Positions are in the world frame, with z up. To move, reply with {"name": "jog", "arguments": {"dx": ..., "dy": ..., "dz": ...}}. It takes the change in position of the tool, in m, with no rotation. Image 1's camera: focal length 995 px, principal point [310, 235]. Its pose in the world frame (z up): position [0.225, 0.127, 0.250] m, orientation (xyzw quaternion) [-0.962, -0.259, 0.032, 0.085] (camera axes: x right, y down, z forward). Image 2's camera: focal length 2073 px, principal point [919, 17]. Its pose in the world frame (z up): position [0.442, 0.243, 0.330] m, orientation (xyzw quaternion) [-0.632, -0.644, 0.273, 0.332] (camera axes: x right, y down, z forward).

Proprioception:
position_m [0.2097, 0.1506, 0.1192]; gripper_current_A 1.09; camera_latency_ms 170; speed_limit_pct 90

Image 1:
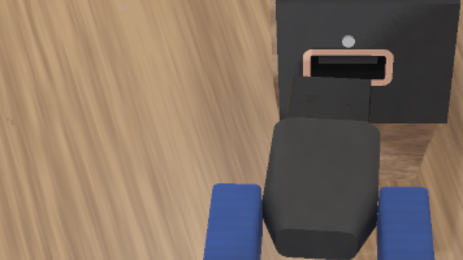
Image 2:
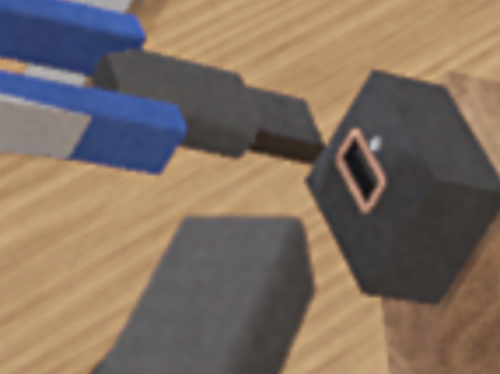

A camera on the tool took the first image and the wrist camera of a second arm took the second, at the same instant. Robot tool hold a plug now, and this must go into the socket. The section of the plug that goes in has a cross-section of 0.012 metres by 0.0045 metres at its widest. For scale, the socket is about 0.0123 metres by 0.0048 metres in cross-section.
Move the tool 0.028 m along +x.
{"name": "jog", "arguments": {"dx": 0.0280, "dy": 0.0000, "dz": 0.0000}}
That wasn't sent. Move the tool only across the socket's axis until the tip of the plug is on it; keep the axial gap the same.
{"name": "jog", "arguments": {"dx": 0.0032, "dy": -0.0004, "dz": -0.0028}}
